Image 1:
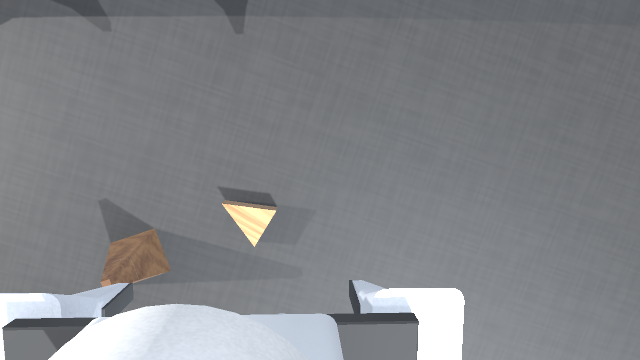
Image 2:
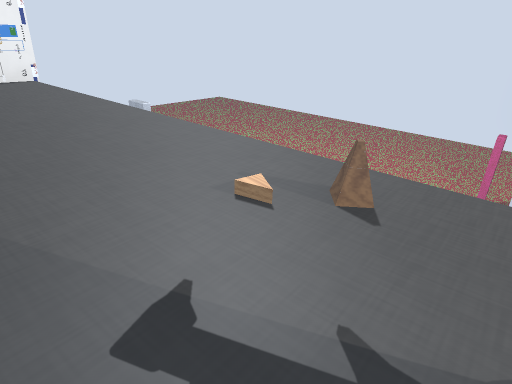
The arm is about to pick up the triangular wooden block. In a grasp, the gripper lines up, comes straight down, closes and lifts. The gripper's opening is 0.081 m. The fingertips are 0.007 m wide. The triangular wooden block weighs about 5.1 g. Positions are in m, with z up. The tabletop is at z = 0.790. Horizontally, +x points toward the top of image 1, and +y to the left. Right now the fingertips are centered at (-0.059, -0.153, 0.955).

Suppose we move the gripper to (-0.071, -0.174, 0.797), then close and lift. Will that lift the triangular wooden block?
No.

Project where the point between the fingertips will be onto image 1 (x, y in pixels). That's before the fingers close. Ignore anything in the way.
(298, 224)
